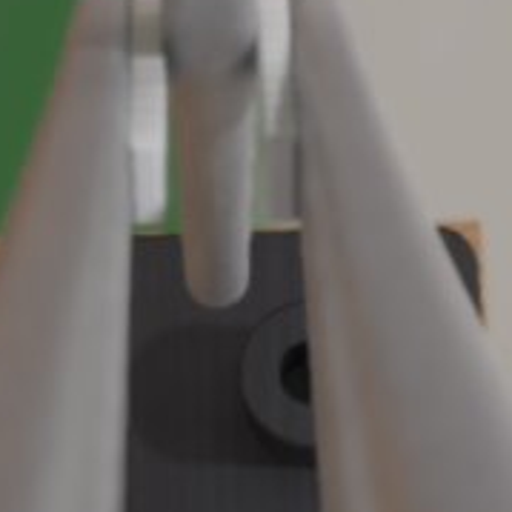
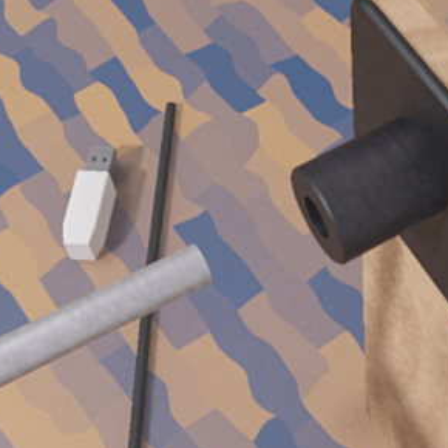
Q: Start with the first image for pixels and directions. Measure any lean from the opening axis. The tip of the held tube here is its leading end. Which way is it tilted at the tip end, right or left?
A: left
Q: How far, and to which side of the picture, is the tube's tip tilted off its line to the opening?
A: 3° to the left
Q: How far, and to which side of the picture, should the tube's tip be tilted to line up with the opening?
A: 3° to the right
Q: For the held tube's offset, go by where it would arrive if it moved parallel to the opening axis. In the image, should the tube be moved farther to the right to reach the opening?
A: Yes
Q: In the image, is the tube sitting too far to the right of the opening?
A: No
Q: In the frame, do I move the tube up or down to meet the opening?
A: down
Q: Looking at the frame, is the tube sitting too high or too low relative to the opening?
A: Too high
